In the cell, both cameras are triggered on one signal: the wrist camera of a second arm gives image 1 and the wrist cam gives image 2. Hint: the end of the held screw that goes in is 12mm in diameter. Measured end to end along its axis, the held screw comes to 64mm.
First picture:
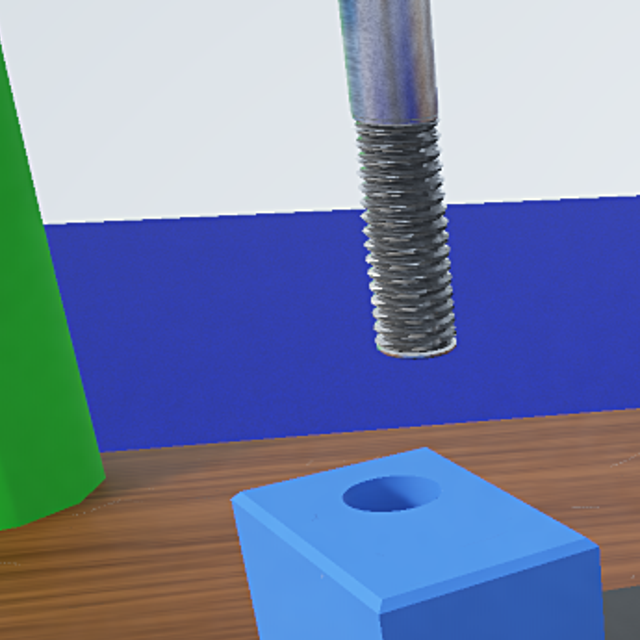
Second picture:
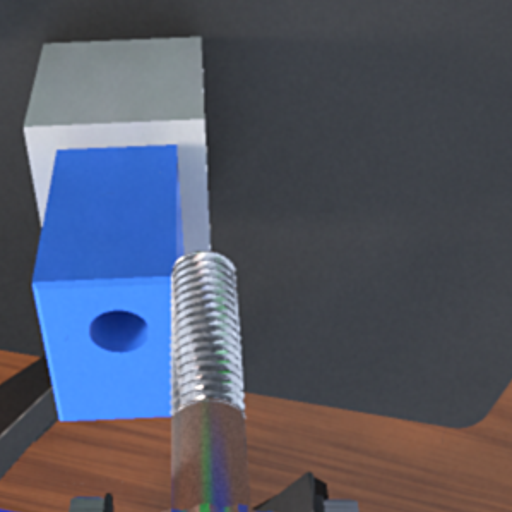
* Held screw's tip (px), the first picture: (417, 346)
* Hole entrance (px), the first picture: (392, 493)
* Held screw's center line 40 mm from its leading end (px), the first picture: (388, 45)
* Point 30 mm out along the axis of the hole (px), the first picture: (359, 256)
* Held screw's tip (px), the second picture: (203, 271)
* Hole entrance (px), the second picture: (119, 331)
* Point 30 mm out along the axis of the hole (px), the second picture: (110, 454)
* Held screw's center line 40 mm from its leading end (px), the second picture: (209, 468)
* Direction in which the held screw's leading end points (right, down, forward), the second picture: [-0.03, -0.63, 0.78]
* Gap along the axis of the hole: 10.3 mm
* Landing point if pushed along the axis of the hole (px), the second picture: (202, 234)
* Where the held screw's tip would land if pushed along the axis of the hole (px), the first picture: (425, 415)
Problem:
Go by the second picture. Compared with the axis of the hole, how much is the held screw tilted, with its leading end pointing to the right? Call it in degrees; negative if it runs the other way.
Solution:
-0.3
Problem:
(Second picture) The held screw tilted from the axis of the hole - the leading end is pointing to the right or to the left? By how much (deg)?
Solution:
Left, 0.3°
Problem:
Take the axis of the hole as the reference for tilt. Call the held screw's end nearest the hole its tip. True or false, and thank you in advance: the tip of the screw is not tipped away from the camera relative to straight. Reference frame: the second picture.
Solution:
True
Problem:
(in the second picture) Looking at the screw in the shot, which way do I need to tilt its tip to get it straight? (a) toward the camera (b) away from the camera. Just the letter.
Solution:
b
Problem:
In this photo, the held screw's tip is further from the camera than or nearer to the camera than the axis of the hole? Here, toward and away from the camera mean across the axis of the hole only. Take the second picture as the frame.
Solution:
Nearer
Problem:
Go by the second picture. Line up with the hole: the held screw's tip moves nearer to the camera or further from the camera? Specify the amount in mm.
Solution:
Further, 27.4 mm
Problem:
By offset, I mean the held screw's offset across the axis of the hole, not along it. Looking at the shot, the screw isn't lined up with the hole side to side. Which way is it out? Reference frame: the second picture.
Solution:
Right
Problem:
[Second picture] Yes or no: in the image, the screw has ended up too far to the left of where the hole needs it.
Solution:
No
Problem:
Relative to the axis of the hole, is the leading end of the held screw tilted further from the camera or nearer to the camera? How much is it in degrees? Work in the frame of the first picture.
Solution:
Further, 3.4°
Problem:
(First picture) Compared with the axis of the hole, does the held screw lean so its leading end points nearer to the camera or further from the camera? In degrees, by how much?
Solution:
Further, 3.4°
